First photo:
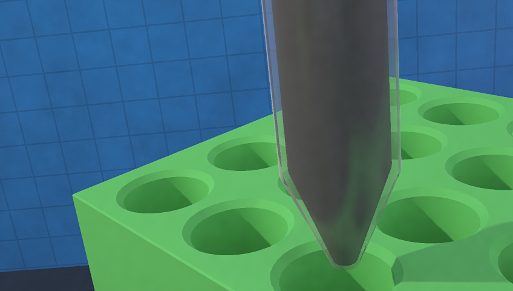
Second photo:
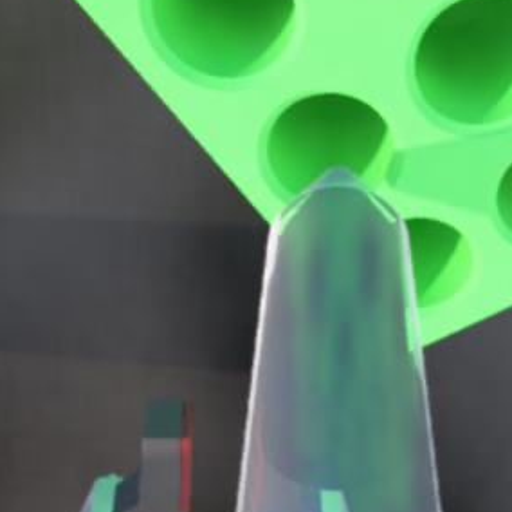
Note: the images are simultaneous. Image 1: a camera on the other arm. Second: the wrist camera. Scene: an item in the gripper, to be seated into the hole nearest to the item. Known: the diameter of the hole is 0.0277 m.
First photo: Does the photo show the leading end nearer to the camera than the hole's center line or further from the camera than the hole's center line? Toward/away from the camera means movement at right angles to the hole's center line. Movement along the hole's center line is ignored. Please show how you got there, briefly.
The first photo: leading end at (345, 262), hole at (335, 271)
The second photo: leading end at (338, 179), hole at (330, 156)
Let g be the gap along the axis, d the offset away from the first photo's camera, and s the offset to the right in the first photo
s ≈ 2.4 mm
In the first photo it looks 2.1 mm out along the axis: 0.83 g + 0.55 d - 0.01 s = 2.1
In the second photo it looks 4.8 mm out along the axis: 0.5 g - 0.85 d + 0.17 s = 4.8
Solving: g = 4.3 mm, d = -2.6 mm
=> nearer
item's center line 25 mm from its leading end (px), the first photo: (339, 164)
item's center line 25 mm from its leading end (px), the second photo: (338, 250)
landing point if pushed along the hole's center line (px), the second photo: (338, 169)
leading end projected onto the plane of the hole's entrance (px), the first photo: (346, 277)

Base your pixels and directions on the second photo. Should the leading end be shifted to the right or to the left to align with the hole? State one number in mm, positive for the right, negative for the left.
-1.8

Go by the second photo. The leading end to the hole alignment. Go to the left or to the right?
left
